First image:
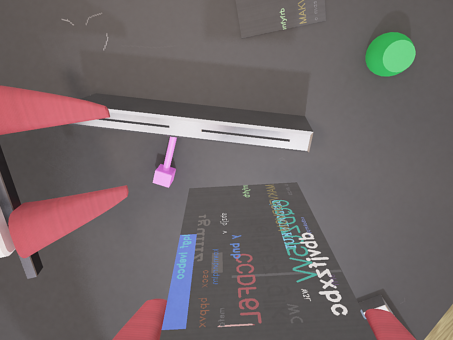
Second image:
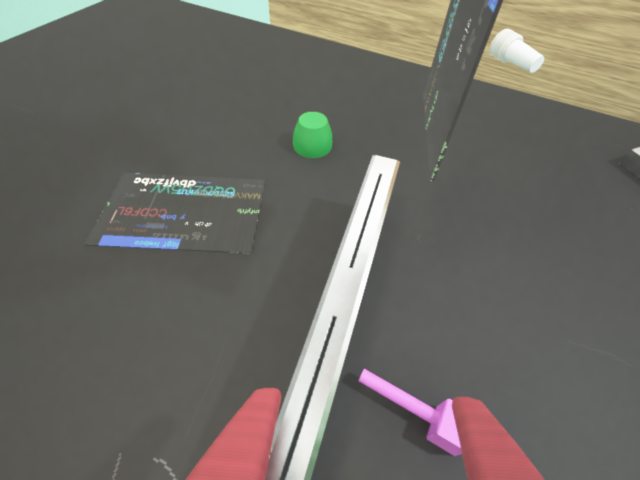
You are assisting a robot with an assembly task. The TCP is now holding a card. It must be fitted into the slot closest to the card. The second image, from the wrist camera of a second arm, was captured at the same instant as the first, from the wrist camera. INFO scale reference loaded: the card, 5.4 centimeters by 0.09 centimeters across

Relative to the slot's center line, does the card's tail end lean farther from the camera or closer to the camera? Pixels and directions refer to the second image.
farther
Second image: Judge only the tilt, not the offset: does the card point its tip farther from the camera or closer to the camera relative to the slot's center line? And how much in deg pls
closer, 7 degrees
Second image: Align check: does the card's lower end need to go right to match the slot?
no
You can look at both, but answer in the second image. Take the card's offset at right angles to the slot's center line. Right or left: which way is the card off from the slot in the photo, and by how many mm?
Right, 12.5 mm
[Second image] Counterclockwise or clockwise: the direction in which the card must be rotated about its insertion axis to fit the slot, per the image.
clockwise
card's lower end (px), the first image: [243, 185]
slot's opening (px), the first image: [245, 135]
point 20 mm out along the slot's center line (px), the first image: [243, 146]
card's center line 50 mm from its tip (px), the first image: [253, 252]
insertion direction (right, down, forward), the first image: [0.10, -0.41, 0.91]
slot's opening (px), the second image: [367, 215]
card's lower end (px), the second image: [427, 131]
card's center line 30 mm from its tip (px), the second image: [462, 23]
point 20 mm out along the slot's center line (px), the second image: [375, 179]
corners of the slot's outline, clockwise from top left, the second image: [379, 174], [382, 174], [353, 265], [349, 264]
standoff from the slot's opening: 42.8 mm
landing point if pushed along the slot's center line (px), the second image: [398, 218]
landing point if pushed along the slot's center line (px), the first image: [246, 154]
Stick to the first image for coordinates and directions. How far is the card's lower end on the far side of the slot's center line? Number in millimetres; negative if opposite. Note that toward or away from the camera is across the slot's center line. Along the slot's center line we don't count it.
12.5
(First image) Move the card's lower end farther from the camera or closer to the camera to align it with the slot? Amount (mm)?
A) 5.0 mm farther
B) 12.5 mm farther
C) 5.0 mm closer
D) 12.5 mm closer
D
